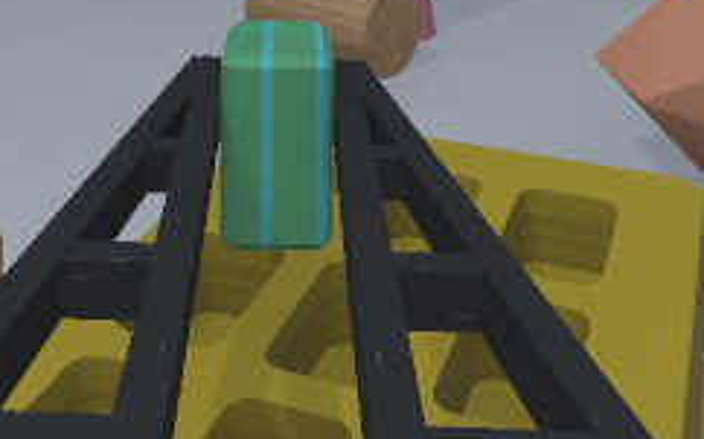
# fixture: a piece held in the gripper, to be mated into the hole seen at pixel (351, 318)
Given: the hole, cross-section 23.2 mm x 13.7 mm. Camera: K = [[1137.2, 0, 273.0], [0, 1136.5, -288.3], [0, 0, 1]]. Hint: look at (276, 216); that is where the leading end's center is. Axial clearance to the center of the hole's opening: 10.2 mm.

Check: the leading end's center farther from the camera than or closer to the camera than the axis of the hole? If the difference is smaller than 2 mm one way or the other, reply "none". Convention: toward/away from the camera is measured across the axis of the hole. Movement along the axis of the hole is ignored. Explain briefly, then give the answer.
Leading end at (276, 216), hole at (351, 318)
Gap along the axis ≈ 10.2 mm
Pushed straight in, it lands at (278, 299)
Its miss has a component of 18.9 px farther from the camera
Scale that way ≈ 4.92 px/mm
Offset = 18.9 / 4.92 = 3.8 mm
So: farther

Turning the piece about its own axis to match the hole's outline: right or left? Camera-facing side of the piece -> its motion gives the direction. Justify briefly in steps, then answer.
Across its leading end, its midline runs from (231, 215) to (322, 216)
Matched to the hole, that would run from (235, 209) to (319, 222)
So it's rolled about 22° right
So: left

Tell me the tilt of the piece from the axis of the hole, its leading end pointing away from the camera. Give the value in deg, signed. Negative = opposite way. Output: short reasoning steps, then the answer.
If it were straight, the piece would be seen about 63° from end-on
It's seen about 70° from end-on
Its back end leans 70 - 63 = 7° farther from the camera, so its leading end points closer to the camera
So: -7
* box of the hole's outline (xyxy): [256, 257, 434, 393]
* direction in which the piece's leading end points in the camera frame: [-0.01, 1.00, -0.07]
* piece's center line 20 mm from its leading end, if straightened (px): (274, 50)
